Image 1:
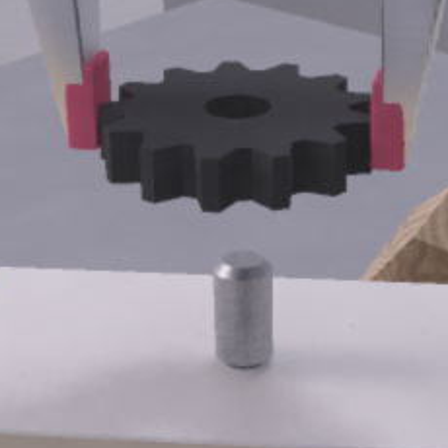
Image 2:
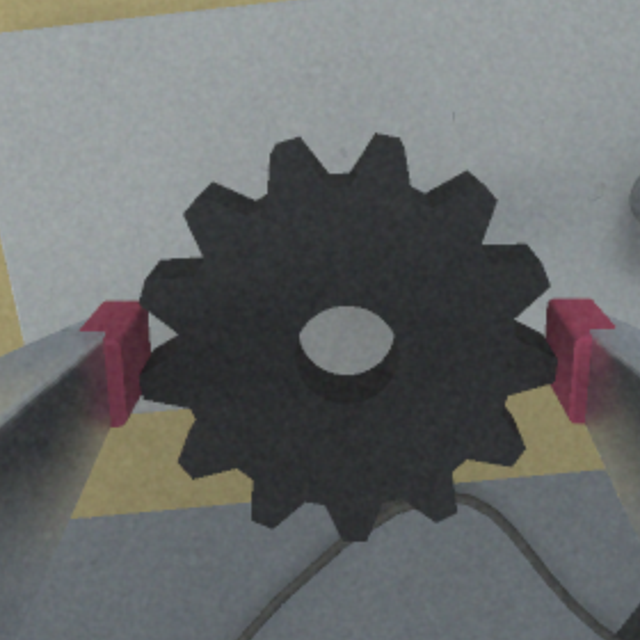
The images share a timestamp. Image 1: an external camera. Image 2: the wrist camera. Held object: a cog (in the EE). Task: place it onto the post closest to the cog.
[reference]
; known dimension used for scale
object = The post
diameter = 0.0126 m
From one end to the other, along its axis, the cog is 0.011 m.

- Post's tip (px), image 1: (242, 259)
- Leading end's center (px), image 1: (238, 157)
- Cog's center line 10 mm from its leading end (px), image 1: (237, 111)
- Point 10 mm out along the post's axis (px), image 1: (241, 216)
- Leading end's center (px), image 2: (346, 330)
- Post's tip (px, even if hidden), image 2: (342, 258)
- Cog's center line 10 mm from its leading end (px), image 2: (346, 353)
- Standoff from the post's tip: 25.1 mm
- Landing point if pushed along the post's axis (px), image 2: (346, 283)
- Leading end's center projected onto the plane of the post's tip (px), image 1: (240, 268)
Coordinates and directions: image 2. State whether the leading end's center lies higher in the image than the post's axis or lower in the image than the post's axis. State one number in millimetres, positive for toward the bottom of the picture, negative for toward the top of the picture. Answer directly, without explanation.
4.3
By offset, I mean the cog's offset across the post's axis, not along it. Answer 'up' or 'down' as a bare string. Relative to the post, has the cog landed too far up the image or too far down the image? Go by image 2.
down
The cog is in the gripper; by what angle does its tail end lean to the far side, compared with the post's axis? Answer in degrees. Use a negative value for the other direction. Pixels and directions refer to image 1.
0
